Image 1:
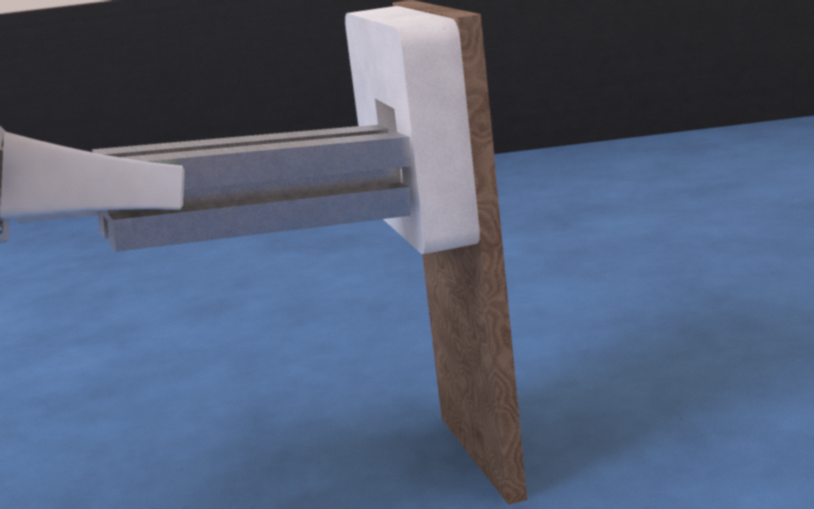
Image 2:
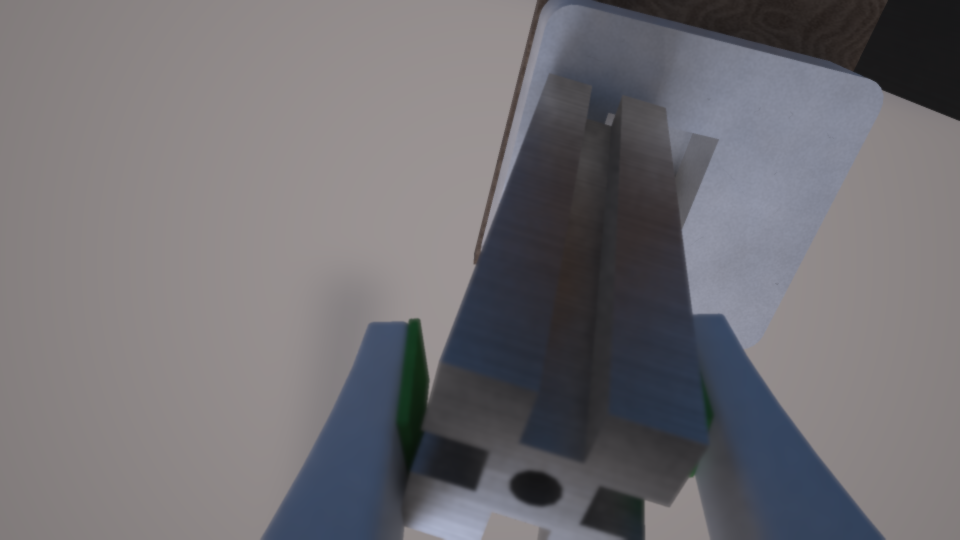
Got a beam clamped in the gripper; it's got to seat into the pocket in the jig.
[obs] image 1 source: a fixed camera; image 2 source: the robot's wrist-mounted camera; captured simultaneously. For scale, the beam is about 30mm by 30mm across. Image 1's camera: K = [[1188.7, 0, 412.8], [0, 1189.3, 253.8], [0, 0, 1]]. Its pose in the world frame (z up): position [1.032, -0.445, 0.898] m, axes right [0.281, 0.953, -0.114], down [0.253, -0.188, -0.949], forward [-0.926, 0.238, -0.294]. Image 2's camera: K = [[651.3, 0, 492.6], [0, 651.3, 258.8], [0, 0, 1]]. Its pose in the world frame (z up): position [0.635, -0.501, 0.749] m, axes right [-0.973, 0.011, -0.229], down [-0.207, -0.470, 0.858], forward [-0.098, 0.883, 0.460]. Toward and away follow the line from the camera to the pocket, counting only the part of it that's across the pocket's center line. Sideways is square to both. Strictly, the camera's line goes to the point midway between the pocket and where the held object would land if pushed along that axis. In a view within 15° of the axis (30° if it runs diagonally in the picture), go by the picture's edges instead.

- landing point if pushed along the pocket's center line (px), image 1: (403, 167)
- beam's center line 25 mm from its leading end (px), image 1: (332, 175)
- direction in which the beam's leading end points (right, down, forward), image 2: [0.18, -0.52, 0.84]
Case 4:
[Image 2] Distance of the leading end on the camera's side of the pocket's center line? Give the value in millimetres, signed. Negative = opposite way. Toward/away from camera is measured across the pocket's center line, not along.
17.8
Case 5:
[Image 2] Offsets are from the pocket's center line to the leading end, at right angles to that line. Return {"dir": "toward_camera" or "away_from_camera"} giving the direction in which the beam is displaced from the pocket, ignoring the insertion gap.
{"dir": "toward_camera"}
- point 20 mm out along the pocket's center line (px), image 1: (340, 149)
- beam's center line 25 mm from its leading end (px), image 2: (582, 185)
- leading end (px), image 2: (588, 144)
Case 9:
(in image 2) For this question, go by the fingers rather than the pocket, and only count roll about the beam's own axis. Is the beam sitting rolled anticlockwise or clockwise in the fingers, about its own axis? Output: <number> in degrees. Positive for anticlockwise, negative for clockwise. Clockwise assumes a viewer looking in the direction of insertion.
-16
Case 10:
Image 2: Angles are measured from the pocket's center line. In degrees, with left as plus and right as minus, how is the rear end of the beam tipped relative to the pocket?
+11°
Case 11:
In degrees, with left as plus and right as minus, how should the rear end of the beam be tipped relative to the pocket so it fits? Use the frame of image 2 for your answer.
-11°
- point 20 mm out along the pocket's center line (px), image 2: (661, 209)
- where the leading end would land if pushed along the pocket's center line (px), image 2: (586, 140)
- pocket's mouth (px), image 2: (644, 179)
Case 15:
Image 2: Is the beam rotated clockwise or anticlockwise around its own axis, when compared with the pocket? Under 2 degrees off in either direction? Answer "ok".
ok
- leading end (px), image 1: (393, 169)
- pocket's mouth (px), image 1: (388, 141)
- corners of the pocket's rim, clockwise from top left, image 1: (374, 98), (394, 108), (403, 186), (383, 171)
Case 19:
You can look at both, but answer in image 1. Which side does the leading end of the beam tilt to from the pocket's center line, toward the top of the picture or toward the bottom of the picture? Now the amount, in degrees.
down, 4 degrees
